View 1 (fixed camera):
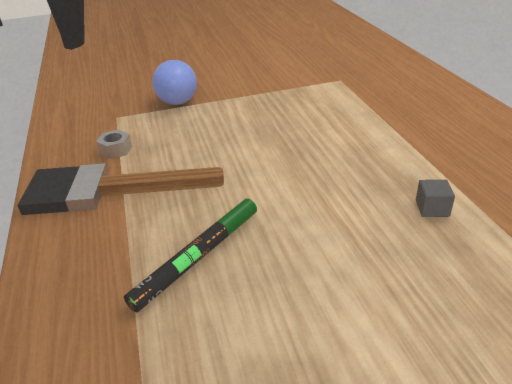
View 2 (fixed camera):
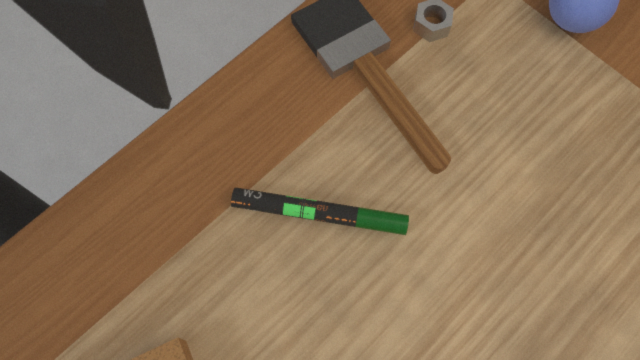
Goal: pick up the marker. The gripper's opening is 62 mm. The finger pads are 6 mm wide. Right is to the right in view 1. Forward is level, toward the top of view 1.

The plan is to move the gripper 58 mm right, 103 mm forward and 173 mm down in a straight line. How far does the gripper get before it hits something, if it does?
All the way
